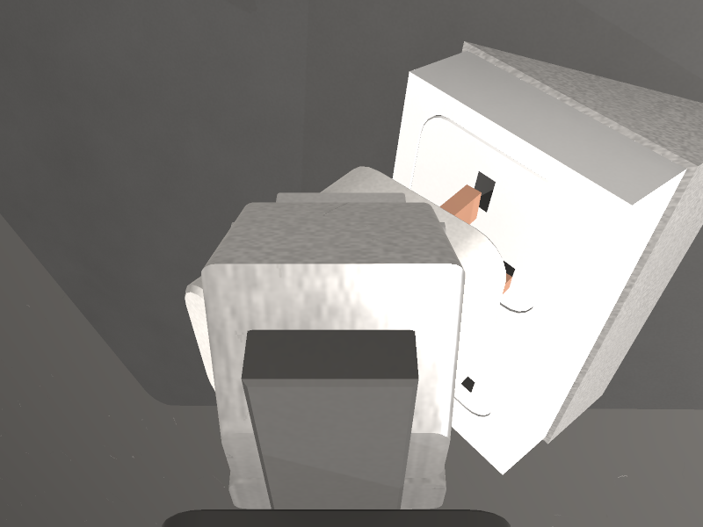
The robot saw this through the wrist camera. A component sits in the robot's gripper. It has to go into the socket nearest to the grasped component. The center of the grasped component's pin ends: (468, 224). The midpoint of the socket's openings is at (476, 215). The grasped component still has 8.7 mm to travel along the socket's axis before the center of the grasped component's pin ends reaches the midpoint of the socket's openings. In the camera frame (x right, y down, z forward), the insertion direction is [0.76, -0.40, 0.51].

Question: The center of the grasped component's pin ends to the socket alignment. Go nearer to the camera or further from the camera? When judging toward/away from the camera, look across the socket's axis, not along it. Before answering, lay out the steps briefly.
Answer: Leading end at (468, 224), socket at (476, 215)
Gap along the axis ≈ 8.7 mm
Pushed straight in, it lands at (492, 210)
Its miss has a component of 16.7 px nearer to the camera
Scale that way ≈ 2.83 px/mm
Offset = 16.7 / 2.83 = 5.9 mm
Answer: further

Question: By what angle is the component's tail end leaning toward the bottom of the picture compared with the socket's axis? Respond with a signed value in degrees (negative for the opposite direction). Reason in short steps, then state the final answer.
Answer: Leading end at (468, 224)
10 mm back along its center line: (442, 246)
If it were straight, that would be at (439, 240)
The difference has a component of 7.0 px toward the bottom of the picture
At about 4.39 px/mm, that's 7.0 / 4.39 = 1.6 mm
Its tail end leans asin(1.6 / 10) = 9° that way, so its leading end points toward the top of the picture
Answer: 9

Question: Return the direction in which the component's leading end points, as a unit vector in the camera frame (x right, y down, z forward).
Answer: [0.68, -0.55, 0.49]

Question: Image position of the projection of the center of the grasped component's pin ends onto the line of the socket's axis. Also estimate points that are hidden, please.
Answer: (452, 228)
